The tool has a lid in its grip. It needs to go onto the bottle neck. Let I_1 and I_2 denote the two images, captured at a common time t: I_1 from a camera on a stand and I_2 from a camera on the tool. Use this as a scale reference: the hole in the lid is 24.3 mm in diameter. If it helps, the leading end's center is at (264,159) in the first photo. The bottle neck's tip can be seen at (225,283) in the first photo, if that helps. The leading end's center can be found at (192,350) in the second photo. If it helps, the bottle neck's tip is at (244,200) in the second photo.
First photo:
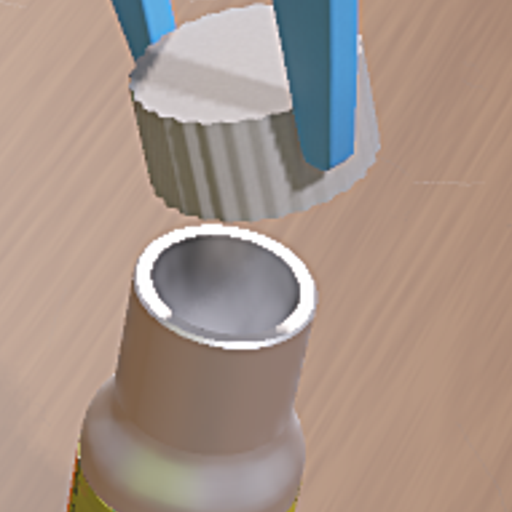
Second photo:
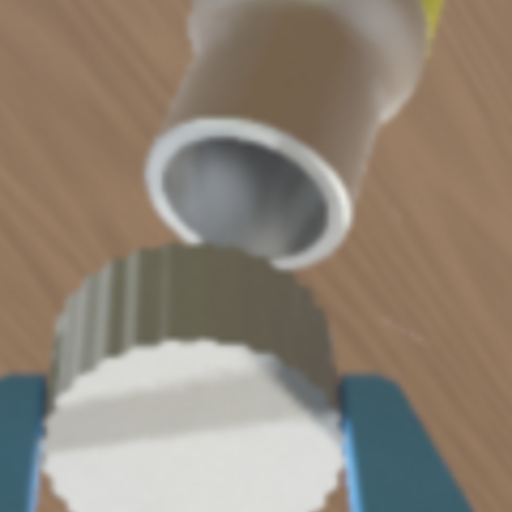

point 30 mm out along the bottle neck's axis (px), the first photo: (263,95)
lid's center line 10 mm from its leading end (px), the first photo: (250,89)
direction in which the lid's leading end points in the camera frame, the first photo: [0.23, 0.83, 0.51]
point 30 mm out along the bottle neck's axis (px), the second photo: (159,424)
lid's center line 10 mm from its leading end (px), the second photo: (193,423)
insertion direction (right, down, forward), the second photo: [0.30, -0.65, 0.70]
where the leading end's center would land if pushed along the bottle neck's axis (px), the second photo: (244,213)
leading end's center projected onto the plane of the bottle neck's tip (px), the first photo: (239,278)
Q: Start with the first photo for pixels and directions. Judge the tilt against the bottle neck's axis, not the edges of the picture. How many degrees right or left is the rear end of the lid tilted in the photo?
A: 19° left.
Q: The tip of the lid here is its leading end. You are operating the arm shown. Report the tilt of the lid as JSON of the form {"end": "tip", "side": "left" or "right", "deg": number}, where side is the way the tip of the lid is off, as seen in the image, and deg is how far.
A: {"end": "tip", "side": "right", "deg": 19}
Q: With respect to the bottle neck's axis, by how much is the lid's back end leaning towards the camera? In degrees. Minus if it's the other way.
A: -5
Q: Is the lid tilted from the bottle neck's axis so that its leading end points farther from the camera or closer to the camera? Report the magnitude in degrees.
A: closer, 5°
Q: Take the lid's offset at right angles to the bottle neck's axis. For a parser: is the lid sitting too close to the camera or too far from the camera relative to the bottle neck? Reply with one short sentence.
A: It is too far from the camera.
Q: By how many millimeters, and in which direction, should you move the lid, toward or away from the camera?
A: 2 mm toward the camera
